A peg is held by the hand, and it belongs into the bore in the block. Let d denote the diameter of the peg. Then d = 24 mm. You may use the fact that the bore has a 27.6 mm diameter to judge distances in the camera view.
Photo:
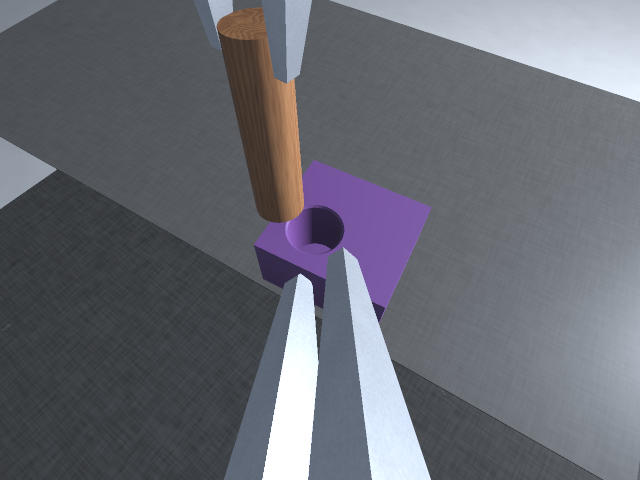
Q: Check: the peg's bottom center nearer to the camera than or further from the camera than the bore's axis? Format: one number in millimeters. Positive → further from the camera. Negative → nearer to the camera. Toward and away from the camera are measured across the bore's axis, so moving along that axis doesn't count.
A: 12.3
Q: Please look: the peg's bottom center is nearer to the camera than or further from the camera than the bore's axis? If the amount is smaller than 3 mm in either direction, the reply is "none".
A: Further
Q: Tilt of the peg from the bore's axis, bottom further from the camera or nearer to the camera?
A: Nearer
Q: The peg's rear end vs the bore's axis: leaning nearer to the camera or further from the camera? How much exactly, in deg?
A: Further, 8°
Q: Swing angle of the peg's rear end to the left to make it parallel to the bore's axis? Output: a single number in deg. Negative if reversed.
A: -1
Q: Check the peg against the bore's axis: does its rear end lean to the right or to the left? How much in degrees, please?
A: Left, 1°
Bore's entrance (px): (314,228)
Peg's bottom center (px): (280,204)
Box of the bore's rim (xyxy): [287, 206, 342, 252]
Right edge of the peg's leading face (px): (303,202)
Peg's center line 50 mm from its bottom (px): (267,119)
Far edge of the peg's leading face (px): (279,188)
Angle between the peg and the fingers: 4°
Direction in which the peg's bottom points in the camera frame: [0.02, 0.62, 0.79]
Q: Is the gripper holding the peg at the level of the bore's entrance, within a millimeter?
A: No
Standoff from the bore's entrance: 5.4 mm
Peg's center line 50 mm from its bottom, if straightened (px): (270,129)
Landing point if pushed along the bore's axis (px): (281,210)
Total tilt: 8°
